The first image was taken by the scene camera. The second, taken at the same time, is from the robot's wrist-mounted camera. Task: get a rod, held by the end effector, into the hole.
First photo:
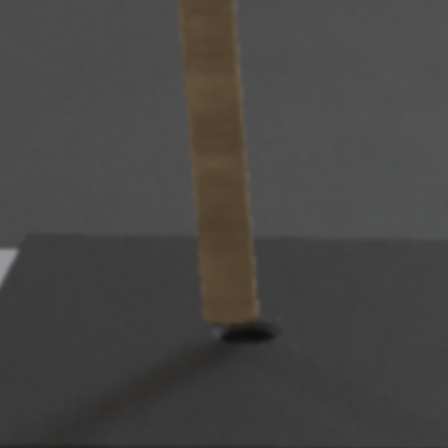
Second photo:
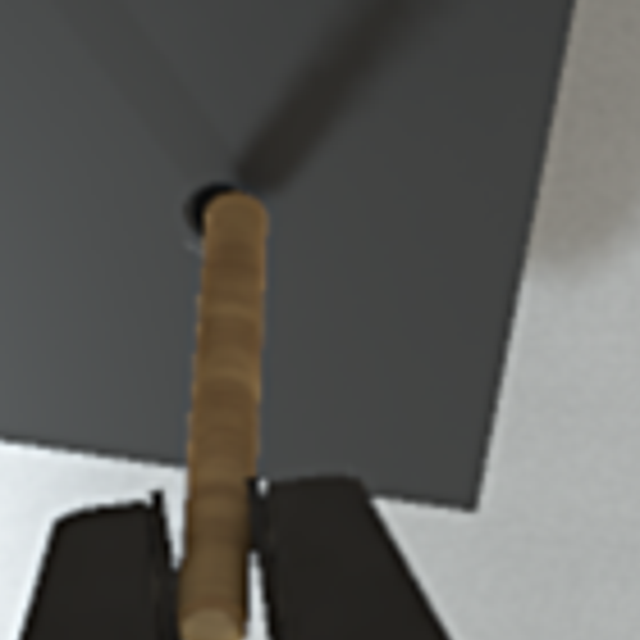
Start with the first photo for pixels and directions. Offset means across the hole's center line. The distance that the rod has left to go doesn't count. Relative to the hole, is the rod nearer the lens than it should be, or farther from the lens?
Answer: Nearer
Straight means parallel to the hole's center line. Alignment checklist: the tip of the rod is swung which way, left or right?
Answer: right
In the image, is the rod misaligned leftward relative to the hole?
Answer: Yes
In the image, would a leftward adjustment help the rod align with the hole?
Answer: No
